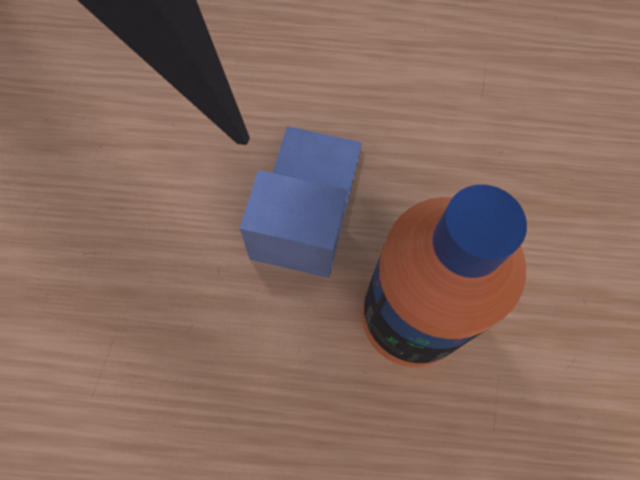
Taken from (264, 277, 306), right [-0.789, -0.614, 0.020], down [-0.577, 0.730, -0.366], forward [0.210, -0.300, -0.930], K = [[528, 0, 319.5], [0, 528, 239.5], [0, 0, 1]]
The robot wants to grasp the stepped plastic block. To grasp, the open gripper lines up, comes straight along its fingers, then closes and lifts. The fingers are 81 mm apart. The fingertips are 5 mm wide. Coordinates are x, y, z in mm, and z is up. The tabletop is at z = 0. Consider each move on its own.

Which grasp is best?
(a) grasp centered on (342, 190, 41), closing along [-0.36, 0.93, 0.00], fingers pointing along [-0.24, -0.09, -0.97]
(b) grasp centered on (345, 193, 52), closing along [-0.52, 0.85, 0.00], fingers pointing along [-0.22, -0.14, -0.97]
(a)

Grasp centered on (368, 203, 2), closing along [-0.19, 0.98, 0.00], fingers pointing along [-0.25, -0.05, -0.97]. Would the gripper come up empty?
Yes.

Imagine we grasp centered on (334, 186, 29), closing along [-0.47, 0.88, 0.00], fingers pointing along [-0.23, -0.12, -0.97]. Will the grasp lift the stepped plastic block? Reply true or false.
true

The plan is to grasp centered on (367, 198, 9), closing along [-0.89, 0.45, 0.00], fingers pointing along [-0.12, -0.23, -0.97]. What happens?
It slips out as the fingers close.

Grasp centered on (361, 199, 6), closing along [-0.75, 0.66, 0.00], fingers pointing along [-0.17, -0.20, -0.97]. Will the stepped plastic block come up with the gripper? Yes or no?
No

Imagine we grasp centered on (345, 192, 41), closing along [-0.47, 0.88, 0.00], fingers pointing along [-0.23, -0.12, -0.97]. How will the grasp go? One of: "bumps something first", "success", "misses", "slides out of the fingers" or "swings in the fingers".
success

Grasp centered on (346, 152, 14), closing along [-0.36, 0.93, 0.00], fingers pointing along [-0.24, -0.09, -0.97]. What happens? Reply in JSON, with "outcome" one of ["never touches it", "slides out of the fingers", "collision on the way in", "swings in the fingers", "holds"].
{"outcome": "collision on the way in"}
